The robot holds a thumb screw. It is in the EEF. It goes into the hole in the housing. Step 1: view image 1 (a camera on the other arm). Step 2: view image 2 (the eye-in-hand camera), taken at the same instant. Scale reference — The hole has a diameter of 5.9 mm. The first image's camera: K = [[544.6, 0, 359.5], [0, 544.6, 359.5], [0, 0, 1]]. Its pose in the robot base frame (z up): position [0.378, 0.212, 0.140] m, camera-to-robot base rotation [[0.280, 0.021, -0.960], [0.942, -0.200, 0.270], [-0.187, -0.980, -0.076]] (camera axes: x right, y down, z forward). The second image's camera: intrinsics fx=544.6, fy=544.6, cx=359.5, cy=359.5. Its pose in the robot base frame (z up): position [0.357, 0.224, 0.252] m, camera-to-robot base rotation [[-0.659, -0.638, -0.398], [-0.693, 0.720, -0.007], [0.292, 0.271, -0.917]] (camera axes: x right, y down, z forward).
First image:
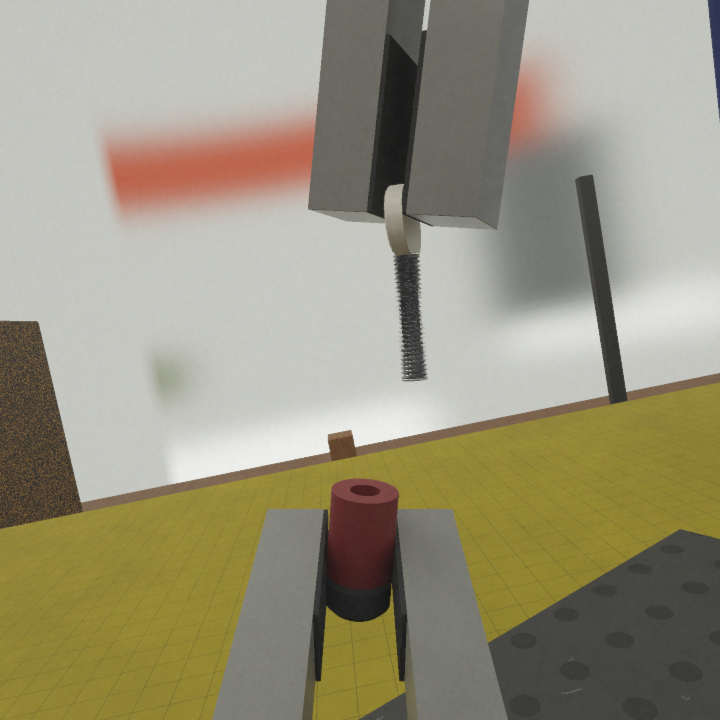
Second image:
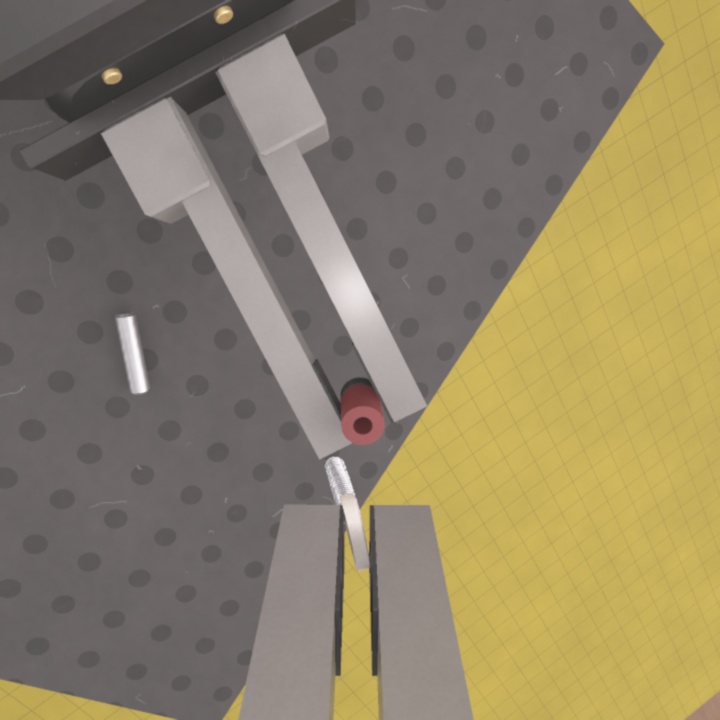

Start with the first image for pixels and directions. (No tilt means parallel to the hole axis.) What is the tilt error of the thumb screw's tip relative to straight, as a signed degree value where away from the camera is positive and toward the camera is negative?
-3°

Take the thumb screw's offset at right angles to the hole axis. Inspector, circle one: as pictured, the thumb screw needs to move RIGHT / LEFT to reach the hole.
Left

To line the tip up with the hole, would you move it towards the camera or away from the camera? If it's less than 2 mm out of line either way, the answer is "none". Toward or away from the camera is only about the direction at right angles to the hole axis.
Away

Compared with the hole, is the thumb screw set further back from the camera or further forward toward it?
Further forward

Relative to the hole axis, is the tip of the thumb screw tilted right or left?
Right

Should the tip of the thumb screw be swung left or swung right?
It should be swung left.
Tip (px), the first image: (414, 379)
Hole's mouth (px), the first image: (365, 490)
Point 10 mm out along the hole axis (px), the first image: (368, 440)
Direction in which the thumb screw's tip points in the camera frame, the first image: [0.08, 1.00, 0.06]
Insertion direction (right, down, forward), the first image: [-0.07, 0.99, 0.13]
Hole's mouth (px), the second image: (362, 425)
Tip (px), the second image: (334, 464)
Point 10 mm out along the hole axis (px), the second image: (364, 442)
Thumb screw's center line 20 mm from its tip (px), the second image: (348, 509)
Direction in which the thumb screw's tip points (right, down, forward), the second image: [-0.20, -0.34, 0.92]
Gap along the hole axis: 22.9 mm
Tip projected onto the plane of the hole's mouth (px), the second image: (334, 424)
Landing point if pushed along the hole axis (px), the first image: (404, 501)

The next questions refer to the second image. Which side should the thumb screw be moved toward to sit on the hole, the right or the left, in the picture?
right

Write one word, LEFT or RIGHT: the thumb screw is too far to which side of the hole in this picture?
LEFT
